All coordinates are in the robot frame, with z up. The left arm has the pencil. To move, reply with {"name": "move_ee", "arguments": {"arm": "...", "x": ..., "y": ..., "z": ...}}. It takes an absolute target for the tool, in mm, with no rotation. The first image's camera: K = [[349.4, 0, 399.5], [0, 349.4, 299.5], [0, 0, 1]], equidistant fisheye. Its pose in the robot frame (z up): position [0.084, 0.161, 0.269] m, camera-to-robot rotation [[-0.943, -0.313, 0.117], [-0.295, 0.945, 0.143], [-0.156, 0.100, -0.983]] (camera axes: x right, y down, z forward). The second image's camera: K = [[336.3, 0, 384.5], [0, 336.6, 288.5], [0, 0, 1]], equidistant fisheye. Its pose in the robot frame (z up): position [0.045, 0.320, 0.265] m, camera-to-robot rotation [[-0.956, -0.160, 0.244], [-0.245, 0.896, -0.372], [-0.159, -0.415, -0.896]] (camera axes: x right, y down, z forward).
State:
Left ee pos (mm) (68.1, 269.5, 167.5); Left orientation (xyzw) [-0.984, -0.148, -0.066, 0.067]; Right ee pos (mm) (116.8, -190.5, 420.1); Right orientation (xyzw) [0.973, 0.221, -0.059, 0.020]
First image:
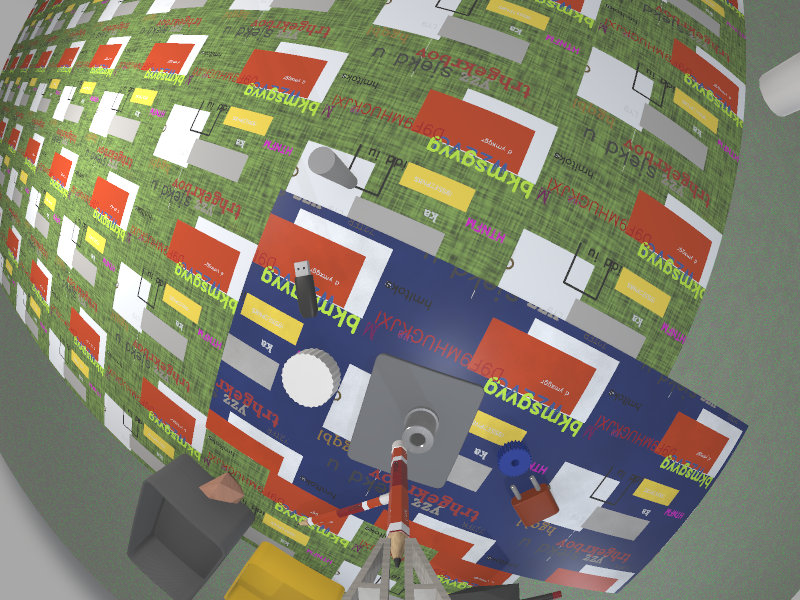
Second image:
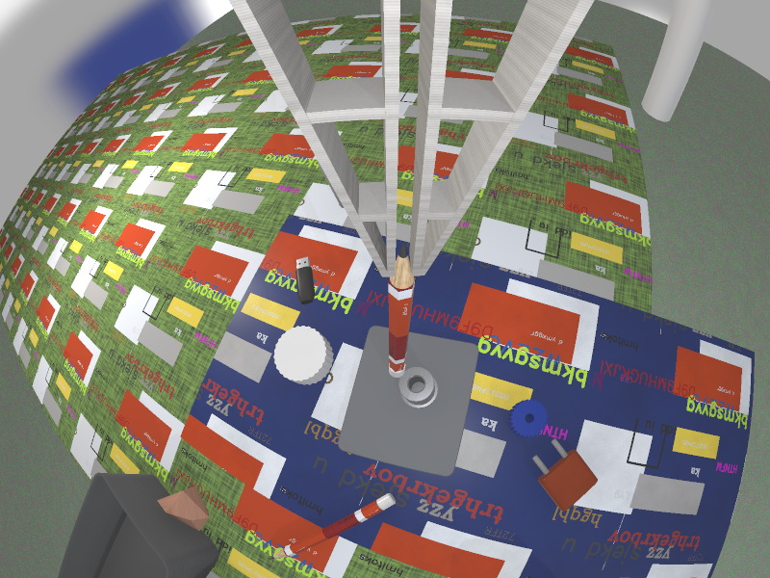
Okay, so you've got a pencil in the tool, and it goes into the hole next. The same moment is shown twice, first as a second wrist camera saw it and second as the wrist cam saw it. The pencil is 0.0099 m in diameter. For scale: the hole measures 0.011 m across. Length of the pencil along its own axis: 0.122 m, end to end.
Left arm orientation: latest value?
[-0.984, -0.148, -0.066, 0.067]
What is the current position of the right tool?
(116.8, -190.5, 420.1)
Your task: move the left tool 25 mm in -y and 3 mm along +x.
{"name": "move_ee", "arguments": {"arm": "left", "x": 71.1, "y": 244.5, "z": 167.5}}
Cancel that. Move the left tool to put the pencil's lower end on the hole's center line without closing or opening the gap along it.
{"name": "move_ee", "arguments": {"arm": "left", "x": 56.5, "y": 272.3, "z": 167.5}}
